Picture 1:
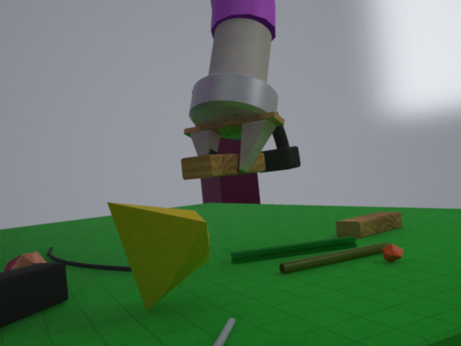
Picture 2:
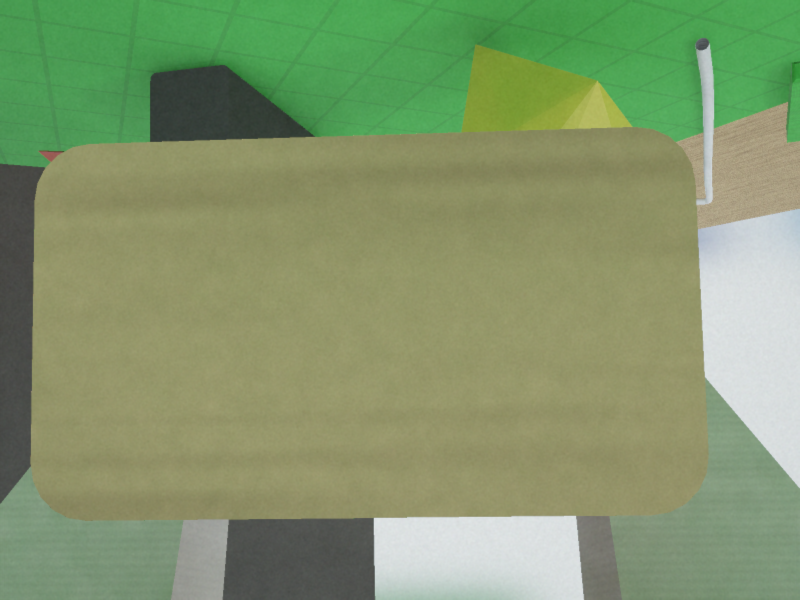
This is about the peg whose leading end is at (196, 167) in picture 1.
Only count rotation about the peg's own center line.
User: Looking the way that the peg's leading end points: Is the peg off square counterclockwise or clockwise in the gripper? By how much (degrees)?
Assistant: 0 degrees
